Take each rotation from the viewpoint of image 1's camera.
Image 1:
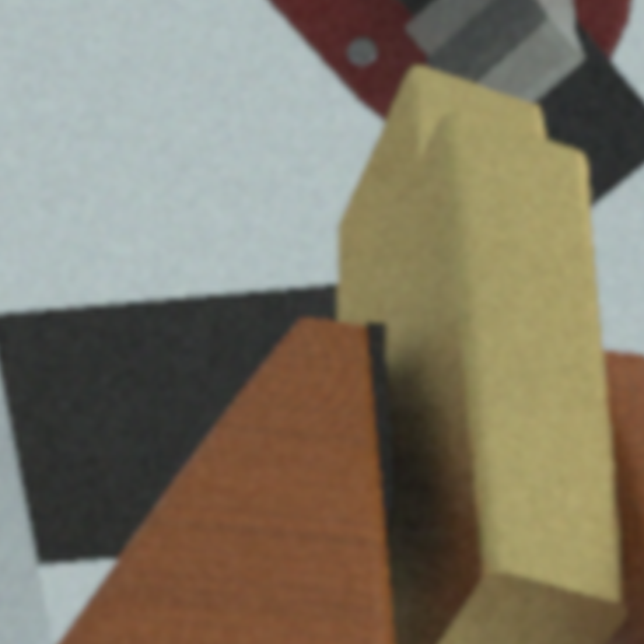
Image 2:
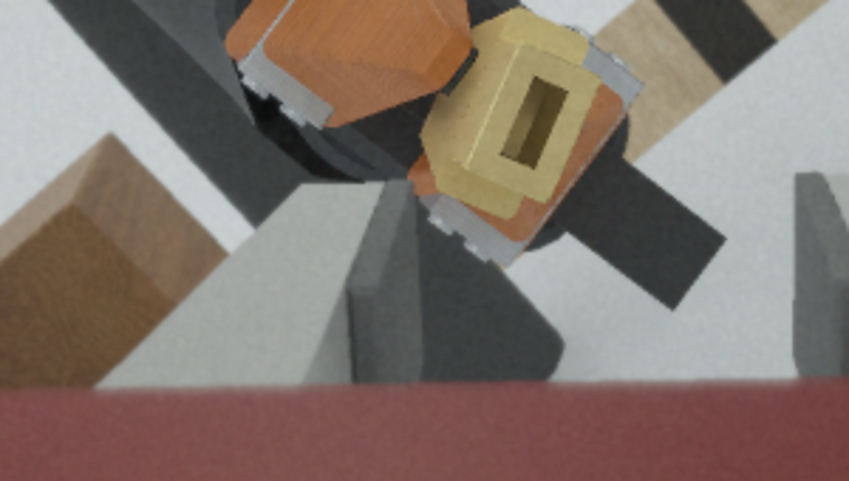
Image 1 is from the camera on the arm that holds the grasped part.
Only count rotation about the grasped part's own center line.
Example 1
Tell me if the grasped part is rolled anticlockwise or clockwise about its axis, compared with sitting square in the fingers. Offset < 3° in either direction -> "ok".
Clockwise
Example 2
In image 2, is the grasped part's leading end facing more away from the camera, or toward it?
Toward
